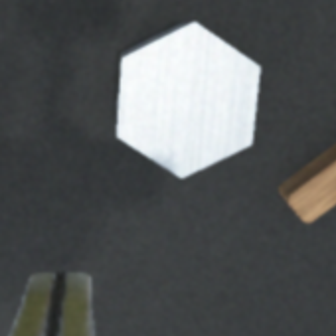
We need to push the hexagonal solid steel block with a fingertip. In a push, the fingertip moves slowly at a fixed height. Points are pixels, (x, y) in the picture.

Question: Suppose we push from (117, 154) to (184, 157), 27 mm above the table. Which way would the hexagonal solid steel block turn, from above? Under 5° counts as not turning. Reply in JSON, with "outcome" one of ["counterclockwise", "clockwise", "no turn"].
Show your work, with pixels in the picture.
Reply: In the picture, it goes mostly right.
The center of mass is at (182, 96).
The push's line passes below the center of mass.
Pushing right, below the center of mass, turns it counterclockwise.
Answer: {"outcome": "counterclockwise"}
